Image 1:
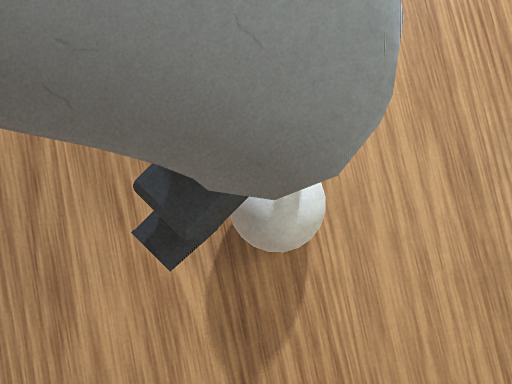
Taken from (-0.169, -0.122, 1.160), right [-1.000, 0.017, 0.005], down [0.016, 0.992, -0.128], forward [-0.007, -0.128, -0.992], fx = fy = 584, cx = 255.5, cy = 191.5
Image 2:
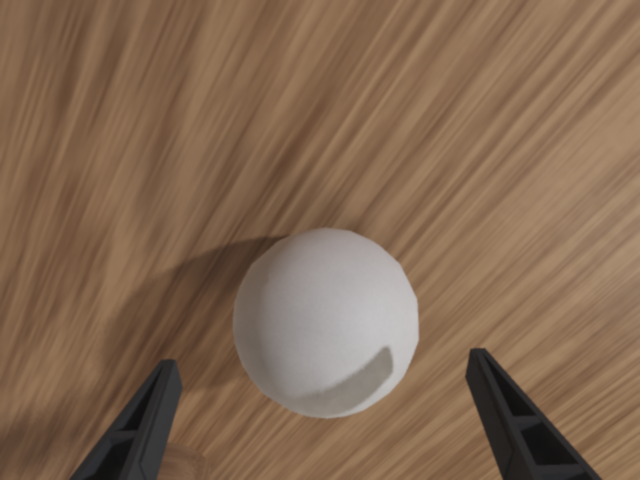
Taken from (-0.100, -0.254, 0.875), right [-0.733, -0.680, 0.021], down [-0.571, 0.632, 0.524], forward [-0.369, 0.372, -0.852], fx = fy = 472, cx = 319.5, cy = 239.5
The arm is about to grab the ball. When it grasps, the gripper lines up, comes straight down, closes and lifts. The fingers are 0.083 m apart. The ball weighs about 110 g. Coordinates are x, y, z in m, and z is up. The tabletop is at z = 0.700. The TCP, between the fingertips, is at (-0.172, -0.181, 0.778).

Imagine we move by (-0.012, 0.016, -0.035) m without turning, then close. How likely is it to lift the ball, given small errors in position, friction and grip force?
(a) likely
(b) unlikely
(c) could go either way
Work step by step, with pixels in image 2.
Open fingertips: (204, 338) and (426, 330)
Their height above the table: 0.043 m
Way in: clear.
The fingers overlap it by 0.027 m from their tips.
Width at the pads: 0.068 m
Once gripped, the pads press on it about 10° from head-on.
Weight: about 110 g
Center of mass: (325, 319), 0.002 m horizontally from the middle of where it's gripped
The pads can hold that.
Answer: a

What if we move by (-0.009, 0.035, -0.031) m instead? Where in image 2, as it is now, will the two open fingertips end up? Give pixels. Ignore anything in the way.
(167, 369) and (385, 361)

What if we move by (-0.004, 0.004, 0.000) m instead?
(182, 386) and (463, 376)
